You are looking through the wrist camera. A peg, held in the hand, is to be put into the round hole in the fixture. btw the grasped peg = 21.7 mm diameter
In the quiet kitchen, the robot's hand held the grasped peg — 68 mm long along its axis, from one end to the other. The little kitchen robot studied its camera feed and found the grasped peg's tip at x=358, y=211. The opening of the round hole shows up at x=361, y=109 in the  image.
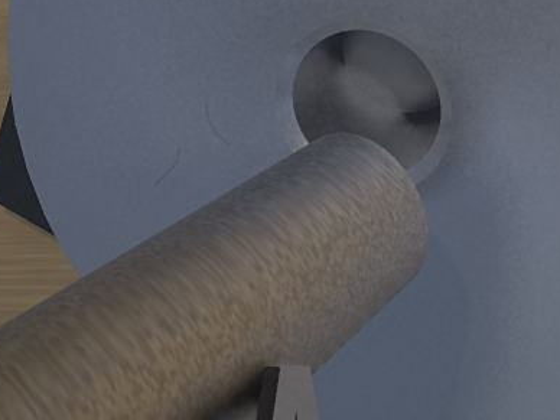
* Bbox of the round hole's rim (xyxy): [287, 34, 438, 183]
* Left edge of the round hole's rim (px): x=287, y=101
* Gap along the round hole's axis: 14.3 mm
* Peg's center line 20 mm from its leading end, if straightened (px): x=306, y=303
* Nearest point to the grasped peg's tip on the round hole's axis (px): x=330, y=151
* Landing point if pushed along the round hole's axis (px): x=385, y=163
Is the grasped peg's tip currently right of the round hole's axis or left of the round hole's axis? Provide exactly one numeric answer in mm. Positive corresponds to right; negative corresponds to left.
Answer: 3.8
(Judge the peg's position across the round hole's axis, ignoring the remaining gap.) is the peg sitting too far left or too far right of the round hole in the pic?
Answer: too far right
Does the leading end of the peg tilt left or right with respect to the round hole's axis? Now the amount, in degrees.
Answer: 19 deg right
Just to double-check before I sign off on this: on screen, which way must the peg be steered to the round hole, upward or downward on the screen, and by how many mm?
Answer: Upward, 8.0 mm
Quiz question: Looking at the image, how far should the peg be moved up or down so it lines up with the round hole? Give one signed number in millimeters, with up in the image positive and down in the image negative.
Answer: +8.0 mm
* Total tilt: 19 deg
